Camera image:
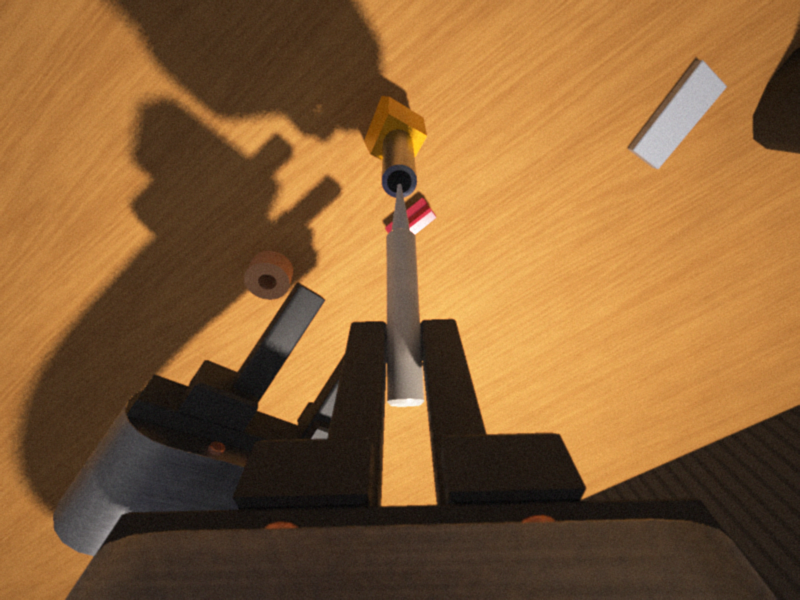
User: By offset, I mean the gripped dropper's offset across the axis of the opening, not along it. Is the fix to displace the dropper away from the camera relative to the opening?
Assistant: Yes
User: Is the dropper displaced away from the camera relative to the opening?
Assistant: No
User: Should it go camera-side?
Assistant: No.
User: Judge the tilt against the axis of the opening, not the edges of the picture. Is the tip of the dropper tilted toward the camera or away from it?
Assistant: toward
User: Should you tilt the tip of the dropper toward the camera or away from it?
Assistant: away
